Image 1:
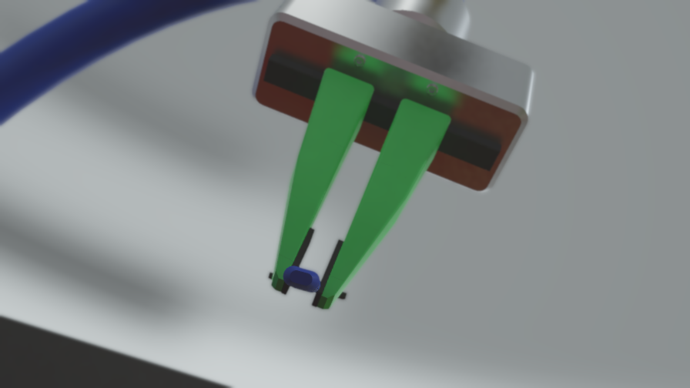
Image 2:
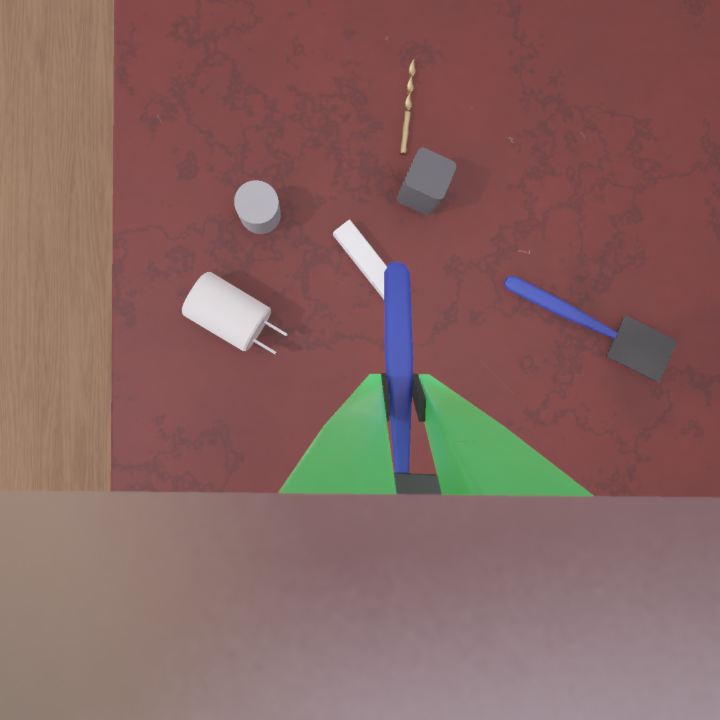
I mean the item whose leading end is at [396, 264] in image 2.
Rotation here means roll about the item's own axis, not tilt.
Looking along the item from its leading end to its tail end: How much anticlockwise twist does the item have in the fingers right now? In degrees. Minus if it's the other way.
6.9

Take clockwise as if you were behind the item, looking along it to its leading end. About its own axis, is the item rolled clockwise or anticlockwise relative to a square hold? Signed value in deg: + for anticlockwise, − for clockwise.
-6.9

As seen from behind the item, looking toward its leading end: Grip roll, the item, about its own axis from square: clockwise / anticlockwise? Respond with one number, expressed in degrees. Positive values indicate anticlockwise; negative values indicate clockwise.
-6.9

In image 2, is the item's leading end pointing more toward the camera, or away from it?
away

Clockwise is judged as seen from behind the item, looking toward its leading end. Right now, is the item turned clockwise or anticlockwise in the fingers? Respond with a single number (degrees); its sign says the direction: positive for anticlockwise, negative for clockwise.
-6.9
